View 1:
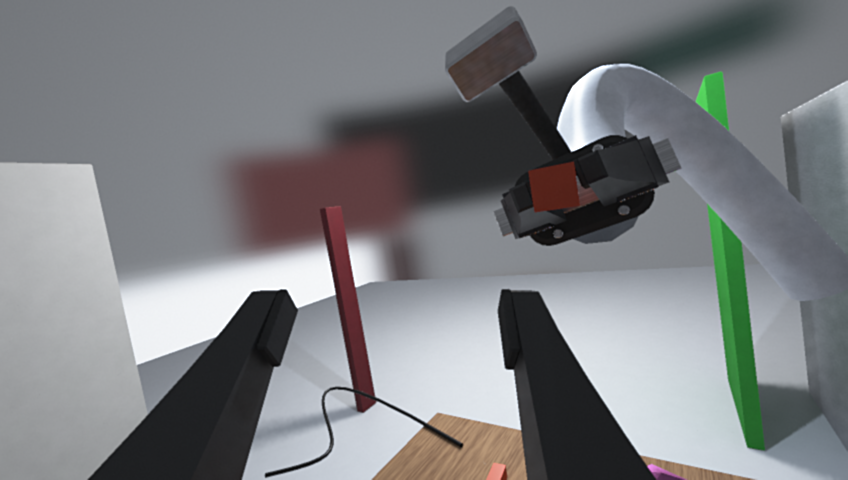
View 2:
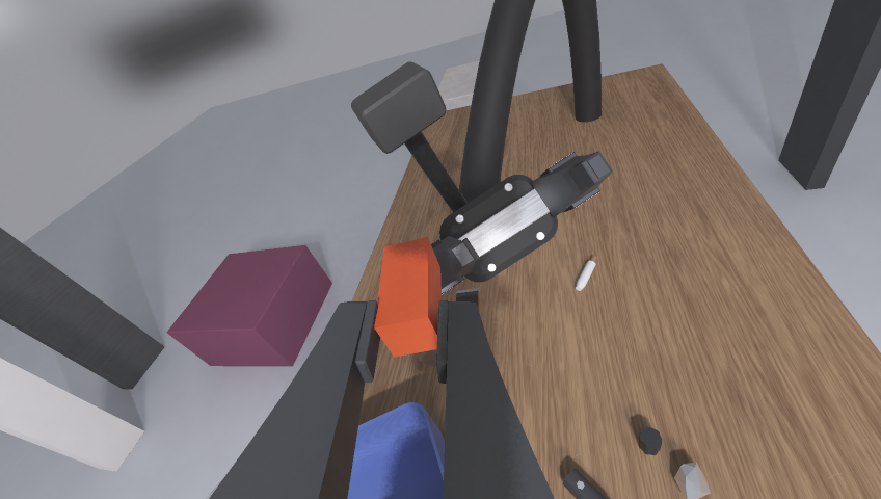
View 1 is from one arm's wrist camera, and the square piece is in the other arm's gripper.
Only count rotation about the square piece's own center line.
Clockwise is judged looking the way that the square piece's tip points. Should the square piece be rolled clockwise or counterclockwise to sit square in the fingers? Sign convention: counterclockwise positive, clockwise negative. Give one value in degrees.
-14
